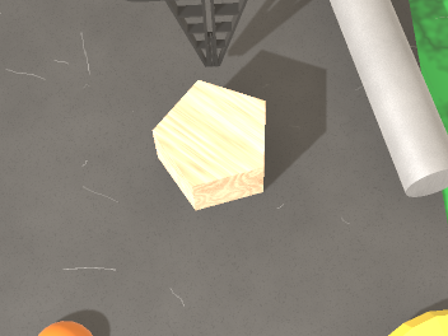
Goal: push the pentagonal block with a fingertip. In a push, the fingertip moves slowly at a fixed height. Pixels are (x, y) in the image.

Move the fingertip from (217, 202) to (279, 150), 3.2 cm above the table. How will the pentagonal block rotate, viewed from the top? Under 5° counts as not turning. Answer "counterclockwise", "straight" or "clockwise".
counterclockwise
